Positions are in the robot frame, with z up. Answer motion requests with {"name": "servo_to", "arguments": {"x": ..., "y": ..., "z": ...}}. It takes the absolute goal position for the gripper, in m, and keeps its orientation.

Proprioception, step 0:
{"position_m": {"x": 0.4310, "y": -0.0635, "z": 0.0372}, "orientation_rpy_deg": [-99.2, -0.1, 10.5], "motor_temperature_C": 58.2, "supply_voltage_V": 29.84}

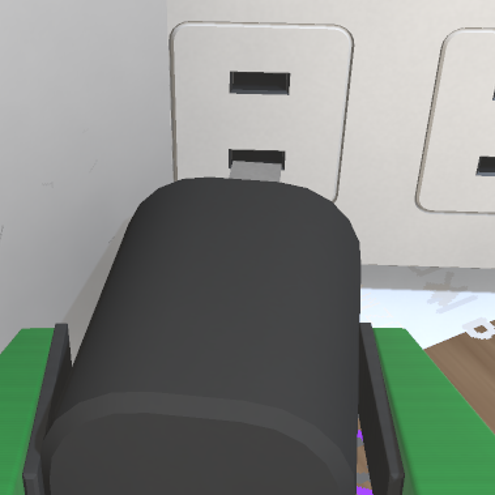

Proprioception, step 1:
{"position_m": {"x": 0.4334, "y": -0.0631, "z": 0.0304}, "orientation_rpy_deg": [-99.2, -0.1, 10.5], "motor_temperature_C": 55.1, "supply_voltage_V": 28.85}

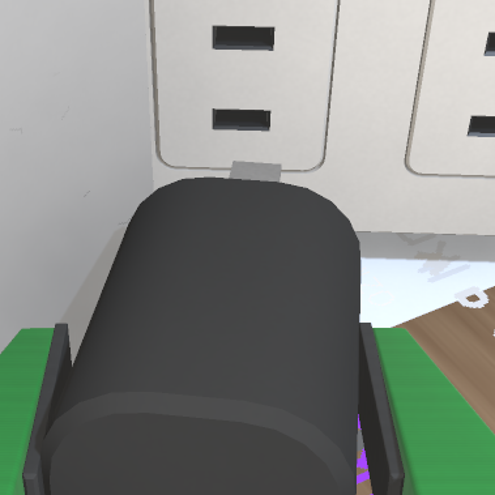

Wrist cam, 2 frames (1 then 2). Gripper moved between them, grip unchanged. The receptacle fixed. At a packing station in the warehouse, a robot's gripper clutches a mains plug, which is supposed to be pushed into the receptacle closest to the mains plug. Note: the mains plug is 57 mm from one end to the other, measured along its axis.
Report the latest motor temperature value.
55.1 C

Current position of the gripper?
{"x": 0.4334, "y": -0.0631, "z": 0.0304}

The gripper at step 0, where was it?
{"x": 0.4310, "y": -0.0635, "z": 0.0372}
